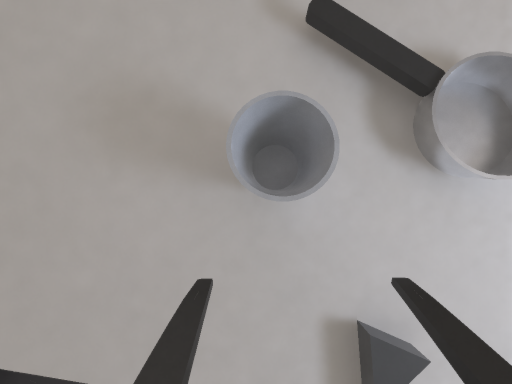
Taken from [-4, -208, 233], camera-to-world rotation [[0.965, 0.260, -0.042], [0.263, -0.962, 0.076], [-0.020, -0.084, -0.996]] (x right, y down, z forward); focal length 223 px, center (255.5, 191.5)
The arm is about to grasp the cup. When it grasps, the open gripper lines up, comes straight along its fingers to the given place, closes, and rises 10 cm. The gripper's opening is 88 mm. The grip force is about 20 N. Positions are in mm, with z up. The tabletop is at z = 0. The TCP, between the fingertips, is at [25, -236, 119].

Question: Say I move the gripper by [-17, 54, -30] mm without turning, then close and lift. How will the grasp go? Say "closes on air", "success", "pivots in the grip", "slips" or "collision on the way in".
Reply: closes on air
